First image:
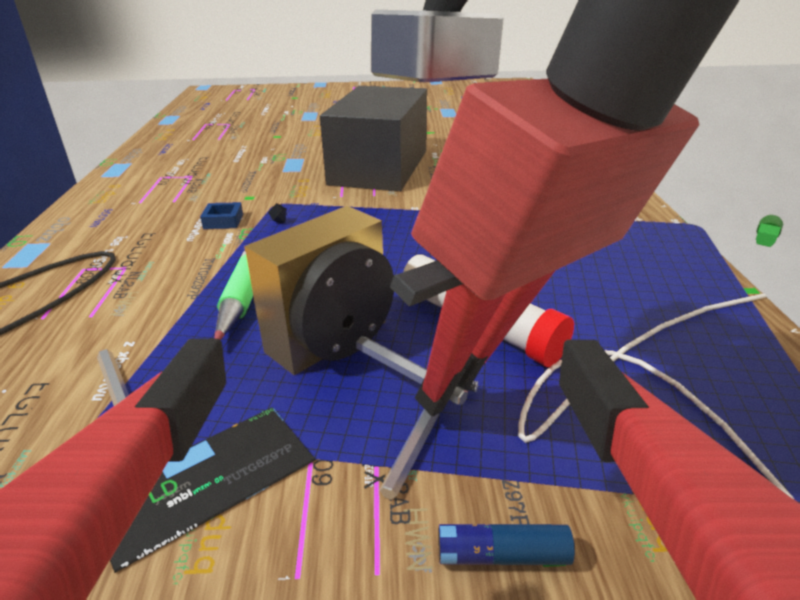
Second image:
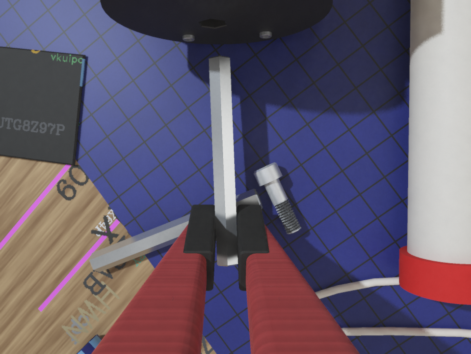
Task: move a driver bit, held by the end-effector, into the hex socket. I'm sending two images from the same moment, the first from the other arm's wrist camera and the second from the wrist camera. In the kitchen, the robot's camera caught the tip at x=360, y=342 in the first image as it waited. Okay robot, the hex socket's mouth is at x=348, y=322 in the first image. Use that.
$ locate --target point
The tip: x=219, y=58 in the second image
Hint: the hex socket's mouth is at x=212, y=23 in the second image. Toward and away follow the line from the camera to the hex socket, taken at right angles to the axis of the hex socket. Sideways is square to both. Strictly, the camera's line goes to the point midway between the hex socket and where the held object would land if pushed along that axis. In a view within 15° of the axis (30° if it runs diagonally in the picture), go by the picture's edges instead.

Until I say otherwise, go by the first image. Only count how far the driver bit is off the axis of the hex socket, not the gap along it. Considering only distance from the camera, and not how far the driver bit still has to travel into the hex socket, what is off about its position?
It is too far from the camera

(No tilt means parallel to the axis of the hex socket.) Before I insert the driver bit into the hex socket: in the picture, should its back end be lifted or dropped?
Dropped

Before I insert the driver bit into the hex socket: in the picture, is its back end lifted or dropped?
Lifted

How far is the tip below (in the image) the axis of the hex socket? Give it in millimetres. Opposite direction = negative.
+5.8

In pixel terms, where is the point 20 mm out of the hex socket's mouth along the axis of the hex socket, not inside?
x=373, y=337

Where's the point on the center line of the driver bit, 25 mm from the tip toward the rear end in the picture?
x=393, y=360

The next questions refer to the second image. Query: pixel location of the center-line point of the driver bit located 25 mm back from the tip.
x=222, y=131

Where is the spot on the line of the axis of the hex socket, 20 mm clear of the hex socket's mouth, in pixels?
x=213, y=87

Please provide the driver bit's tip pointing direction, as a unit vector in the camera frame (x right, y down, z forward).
[-0.04, -1.00, -0.01]

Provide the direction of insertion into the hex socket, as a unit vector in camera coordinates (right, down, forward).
[-0.01, -1.00, -0.05]

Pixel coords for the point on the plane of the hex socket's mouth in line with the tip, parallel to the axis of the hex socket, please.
x=219, y=33

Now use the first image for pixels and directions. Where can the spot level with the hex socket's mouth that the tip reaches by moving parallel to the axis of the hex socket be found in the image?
x=350, y=335

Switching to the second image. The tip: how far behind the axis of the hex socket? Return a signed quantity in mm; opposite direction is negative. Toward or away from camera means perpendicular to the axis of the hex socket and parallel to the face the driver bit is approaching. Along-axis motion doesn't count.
+9.5

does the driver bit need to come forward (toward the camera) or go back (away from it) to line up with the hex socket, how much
forward, 9.5 mm

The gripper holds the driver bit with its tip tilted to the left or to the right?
The tip is tilted to the left.

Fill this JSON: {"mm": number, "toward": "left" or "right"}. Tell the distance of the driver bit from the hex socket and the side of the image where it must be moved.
{"mm": 2.1, "toward": "left"}

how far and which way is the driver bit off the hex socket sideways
2.1 mm right
